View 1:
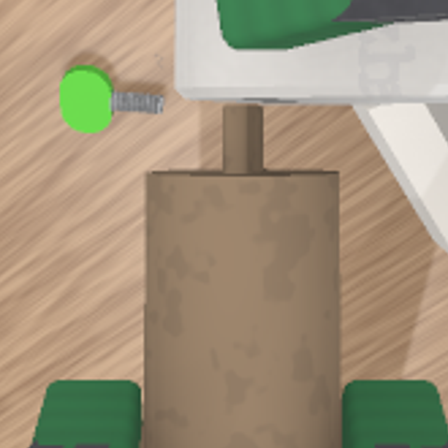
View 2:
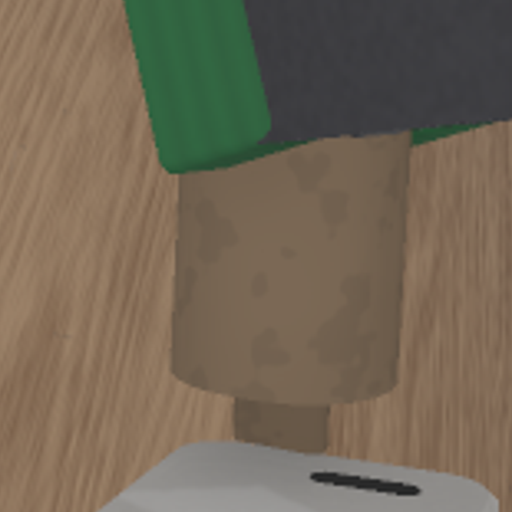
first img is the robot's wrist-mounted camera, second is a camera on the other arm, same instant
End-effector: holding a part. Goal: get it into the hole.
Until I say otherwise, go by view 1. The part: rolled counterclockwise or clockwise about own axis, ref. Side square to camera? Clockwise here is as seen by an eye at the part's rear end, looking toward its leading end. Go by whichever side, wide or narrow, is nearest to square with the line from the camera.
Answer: Counterclockwise
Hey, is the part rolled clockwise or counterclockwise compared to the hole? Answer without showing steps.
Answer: Clockwise
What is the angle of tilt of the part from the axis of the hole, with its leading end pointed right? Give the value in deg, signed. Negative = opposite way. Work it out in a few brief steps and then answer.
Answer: Leading end at (243, 105)
20 mm back along its center line: (243, 348)
If it were straight, that would be at (243, 348)
The difference has a component of 0.0 px right
At about 12.1 px/mm, that's 0.0 / 12.1 = 0.0 mm
Its rear end leans asin(0.0 / 20) = 0° that way
Answer: 0
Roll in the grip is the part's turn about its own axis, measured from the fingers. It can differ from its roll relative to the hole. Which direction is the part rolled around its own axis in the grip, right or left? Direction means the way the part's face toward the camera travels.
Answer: Left
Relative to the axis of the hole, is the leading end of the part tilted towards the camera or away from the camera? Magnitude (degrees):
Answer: 0°
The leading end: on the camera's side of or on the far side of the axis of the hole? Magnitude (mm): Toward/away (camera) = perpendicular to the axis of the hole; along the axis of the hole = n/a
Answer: 9.5 mm to the far side
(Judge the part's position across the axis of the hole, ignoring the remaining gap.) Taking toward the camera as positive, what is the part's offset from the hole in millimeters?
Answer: -9.5 mm
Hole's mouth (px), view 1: (272, 100)
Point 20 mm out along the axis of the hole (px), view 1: (273, 368)
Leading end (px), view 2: (279, 444)
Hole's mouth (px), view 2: (364, 483)
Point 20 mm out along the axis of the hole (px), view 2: (380, 210)
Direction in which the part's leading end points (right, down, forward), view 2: [-0.05, 1.00, 0.08]
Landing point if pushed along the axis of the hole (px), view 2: (279, 446)
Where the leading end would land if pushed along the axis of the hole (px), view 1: (243, 103)
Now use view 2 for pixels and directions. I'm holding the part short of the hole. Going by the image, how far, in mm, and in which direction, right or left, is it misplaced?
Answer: 6.5 mm, left
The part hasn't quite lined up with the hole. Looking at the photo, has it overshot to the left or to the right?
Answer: It has overshot to the left.
